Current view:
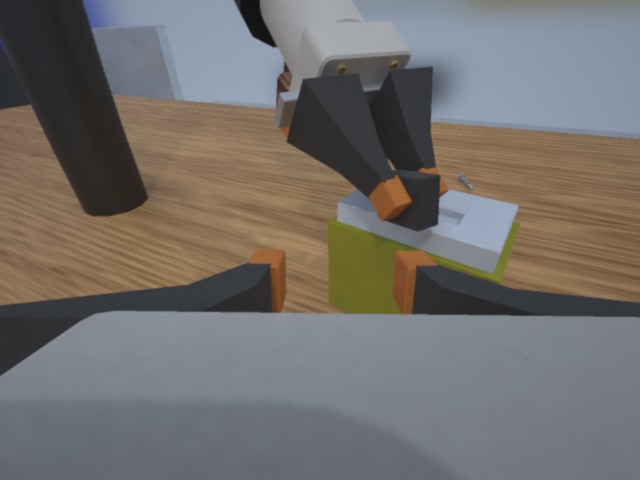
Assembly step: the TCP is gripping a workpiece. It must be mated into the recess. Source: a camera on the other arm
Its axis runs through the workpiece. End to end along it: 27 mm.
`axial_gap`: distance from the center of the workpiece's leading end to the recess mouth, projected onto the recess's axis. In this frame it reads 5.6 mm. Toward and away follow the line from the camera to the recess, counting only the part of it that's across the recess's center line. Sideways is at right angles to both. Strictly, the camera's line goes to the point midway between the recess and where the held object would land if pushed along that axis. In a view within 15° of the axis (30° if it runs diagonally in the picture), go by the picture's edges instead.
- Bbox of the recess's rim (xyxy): [403, 199, 464, 224]

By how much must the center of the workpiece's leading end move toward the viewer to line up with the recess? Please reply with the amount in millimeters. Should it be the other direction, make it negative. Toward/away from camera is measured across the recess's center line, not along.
-28.9

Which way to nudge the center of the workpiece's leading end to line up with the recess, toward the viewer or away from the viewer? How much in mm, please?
Away, 28.9 mm
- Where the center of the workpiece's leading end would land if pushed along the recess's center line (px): [405, 231]
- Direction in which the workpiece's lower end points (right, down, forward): [0.10, 0.93, 0.36]

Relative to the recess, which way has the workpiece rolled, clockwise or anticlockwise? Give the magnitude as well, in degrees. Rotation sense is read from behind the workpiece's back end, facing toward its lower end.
Clockwise, 25°

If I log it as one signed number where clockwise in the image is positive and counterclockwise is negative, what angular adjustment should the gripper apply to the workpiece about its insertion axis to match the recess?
-25°

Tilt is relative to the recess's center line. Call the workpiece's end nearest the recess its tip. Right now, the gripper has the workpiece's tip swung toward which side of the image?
Right

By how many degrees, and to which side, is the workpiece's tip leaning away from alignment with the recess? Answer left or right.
9 degrees, right
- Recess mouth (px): [433, 210]
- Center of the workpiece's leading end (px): [406, 222]
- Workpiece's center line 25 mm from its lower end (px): [406, 177]

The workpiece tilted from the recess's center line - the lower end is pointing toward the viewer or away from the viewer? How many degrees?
Toward, 11°

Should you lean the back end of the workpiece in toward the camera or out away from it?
toward
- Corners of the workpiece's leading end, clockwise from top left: [380, 219], [397, 214], [435, 225], [417, 231]
